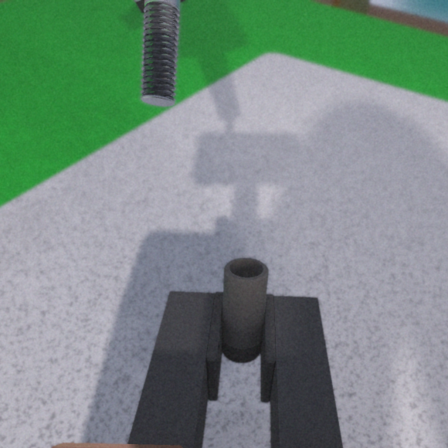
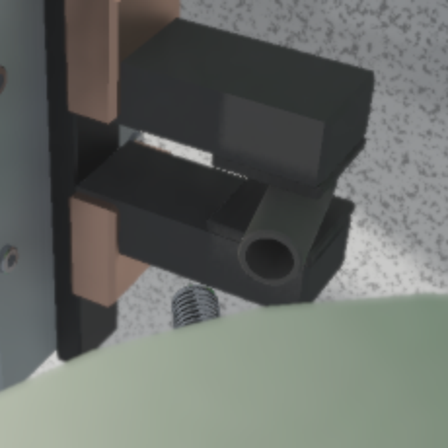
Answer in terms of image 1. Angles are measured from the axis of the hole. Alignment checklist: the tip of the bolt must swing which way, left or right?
right
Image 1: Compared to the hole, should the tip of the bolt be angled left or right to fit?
Right.
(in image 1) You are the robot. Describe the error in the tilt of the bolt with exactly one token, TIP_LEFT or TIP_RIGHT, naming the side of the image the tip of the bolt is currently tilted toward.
TIP_LEFT
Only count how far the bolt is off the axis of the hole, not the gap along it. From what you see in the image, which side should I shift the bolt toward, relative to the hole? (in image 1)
The right
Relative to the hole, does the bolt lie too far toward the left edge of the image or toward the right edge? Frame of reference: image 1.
It lies too far toward the left edge.
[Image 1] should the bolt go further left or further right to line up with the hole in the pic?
further right
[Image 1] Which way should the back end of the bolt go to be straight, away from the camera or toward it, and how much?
Toward the camera, 21 degrees.
